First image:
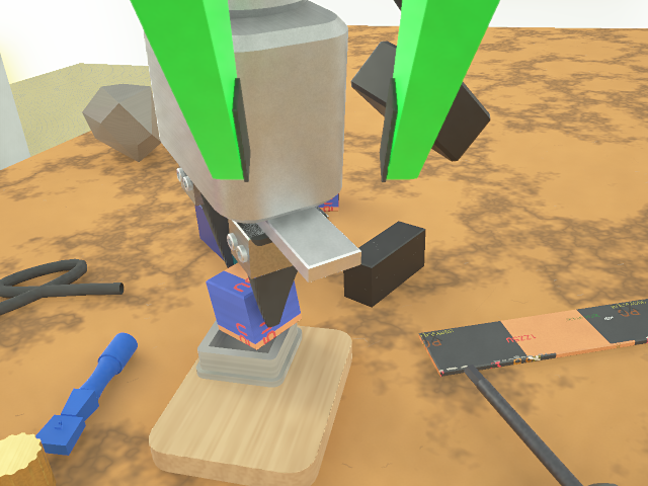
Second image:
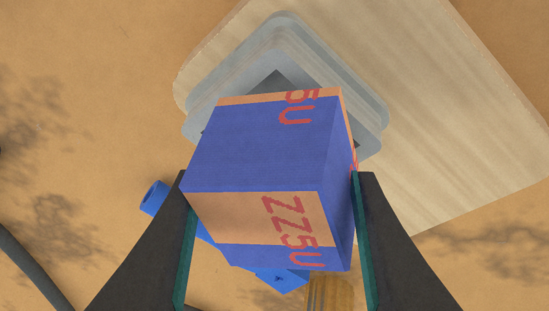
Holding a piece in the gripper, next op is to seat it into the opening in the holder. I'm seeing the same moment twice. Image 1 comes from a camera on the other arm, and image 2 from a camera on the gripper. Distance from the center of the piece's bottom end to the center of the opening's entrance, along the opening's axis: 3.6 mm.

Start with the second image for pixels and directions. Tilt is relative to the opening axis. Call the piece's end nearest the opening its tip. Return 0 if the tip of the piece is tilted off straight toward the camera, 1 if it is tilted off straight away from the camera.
0

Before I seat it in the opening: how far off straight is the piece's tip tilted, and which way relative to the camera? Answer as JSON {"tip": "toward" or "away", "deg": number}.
{"tip": "toward", "deg": 5}

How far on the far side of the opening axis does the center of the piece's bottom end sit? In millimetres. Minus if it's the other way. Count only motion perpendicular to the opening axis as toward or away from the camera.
-5.0

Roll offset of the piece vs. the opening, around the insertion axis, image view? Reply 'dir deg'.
cw 31

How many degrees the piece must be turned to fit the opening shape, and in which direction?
31° counterclockwise

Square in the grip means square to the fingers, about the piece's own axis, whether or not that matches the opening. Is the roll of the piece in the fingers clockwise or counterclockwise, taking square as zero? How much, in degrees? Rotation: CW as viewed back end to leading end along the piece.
17° counterclockwise

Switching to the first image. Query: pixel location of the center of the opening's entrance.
(248, 330)

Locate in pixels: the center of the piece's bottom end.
(260, 325)

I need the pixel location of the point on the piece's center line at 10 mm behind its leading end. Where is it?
(256, 306)

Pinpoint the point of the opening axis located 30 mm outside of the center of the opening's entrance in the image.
(240, 272)

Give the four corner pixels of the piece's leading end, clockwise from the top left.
(221, 330), (263, 303), (299, 320), (257, 349)

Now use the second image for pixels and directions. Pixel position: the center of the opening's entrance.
(278, 138)

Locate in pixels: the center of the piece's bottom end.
(293, 135)

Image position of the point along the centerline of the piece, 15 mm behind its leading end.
(279, 187)

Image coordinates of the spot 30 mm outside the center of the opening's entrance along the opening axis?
(255, 242)

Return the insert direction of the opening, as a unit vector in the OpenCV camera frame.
[0.15, -0.67, 0.72]

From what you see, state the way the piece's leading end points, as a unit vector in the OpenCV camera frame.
[0.22, -0.72, 0.66]

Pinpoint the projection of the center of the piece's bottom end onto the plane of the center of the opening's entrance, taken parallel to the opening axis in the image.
(295, 125)

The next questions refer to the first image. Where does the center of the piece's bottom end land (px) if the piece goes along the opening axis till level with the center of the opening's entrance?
(261, 332)
